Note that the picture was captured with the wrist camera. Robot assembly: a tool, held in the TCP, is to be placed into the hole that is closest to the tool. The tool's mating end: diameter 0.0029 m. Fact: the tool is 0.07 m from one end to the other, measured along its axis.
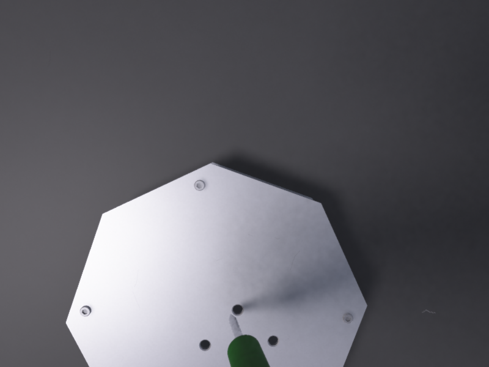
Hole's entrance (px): (237, 310)
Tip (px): (230, 314)
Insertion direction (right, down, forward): [-0.03, -0.08, 1.00]
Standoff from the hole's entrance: 3.5 mm
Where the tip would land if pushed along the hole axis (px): (230, 310)
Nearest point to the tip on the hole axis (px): (237, 313)
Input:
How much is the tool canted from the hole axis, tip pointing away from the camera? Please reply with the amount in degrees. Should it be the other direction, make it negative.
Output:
-3
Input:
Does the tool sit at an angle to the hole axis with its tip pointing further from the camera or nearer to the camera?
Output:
Nearer
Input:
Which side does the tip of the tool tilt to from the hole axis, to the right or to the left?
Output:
Left
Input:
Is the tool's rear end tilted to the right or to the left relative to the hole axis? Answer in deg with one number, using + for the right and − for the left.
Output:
10
